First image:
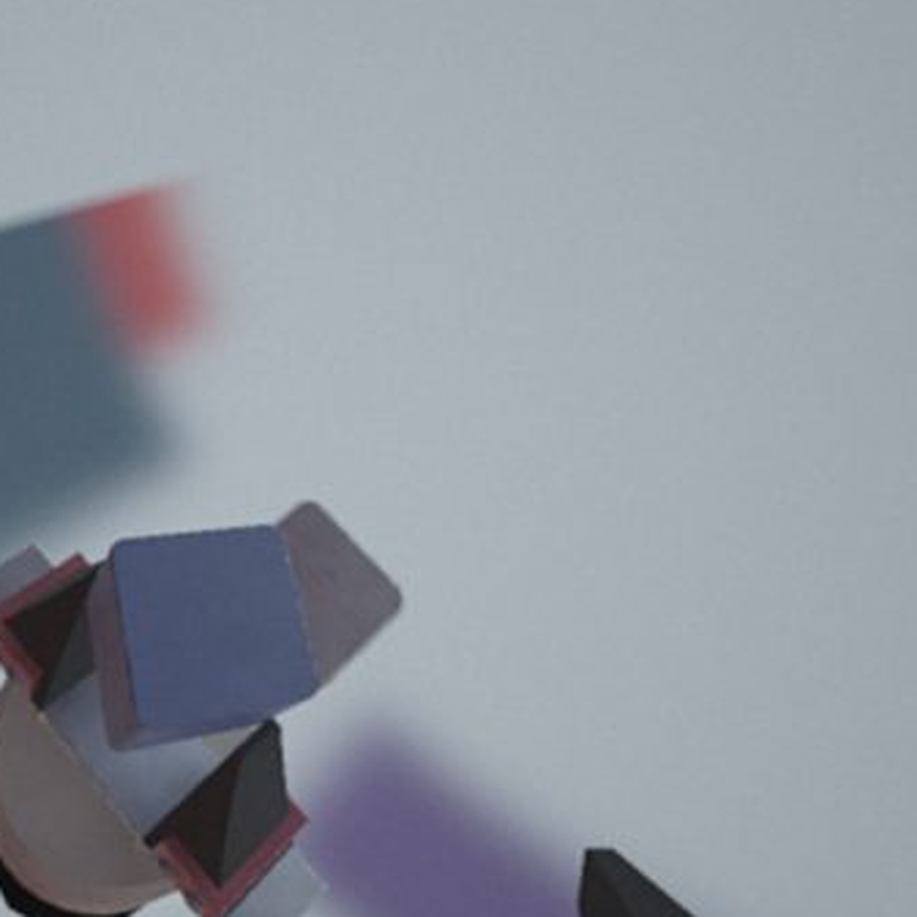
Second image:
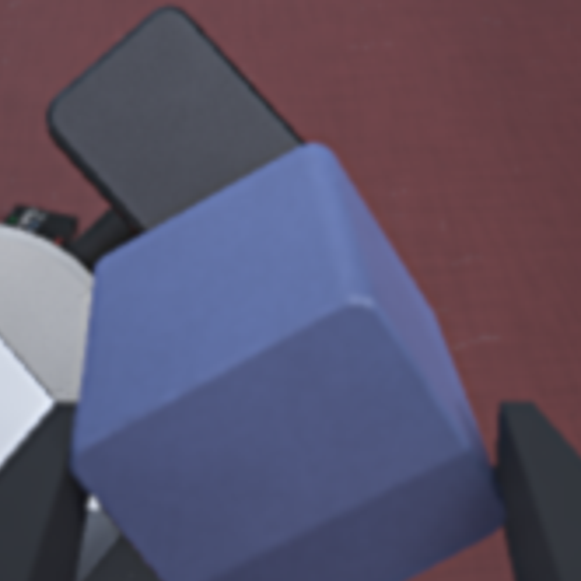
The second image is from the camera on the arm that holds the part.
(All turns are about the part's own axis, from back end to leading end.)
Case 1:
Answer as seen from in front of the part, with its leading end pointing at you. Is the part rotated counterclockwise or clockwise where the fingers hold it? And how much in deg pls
clockwise, 29.1°
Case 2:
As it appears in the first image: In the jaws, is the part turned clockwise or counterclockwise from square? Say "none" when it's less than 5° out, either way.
clockwise
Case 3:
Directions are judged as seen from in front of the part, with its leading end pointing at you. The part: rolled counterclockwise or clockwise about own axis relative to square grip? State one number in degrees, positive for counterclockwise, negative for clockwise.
-29.1
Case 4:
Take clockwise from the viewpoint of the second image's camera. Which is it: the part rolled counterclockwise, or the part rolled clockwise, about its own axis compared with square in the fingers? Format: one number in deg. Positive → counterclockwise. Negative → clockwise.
+29.1
